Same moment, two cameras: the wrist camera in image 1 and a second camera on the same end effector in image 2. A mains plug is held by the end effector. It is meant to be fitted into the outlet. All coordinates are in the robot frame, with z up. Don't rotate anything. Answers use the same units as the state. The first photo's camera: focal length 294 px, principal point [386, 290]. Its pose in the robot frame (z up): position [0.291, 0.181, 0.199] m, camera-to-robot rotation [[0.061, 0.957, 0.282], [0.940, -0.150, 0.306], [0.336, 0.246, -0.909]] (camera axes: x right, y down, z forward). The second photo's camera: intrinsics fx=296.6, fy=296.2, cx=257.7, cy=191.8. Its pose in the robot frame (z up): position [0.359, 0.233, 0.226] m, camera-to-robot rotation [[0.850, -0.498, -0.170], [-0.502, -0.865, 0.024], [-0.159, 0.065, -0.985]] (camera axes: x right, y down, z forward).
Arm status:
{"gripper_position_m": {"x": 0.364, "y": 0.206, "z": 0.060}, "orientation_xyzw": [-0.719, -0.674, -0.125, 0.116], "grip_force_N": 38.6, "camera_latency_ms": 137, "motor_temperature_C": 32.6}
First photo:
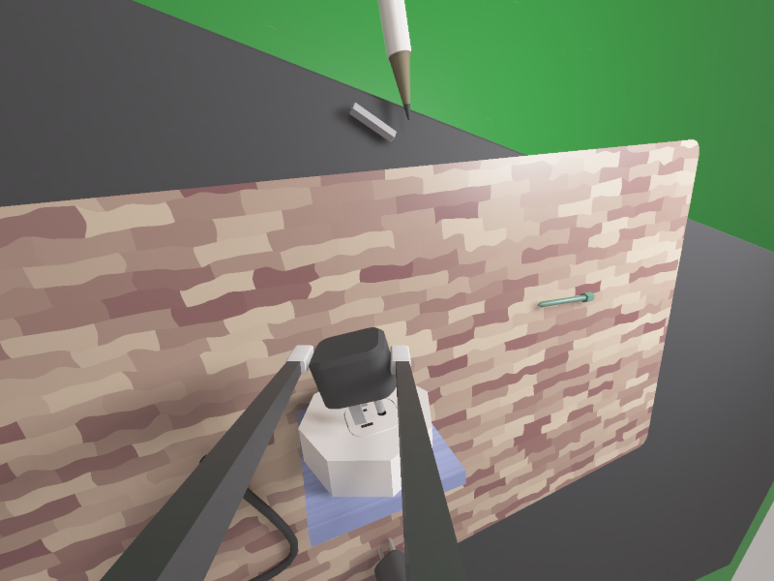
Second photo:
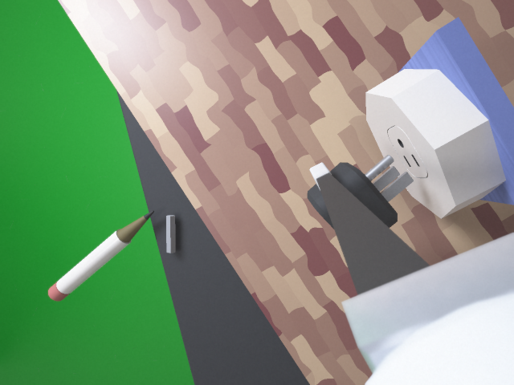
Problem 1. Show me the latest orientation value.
[-0.719, -0.674, -0.125, 0.116]
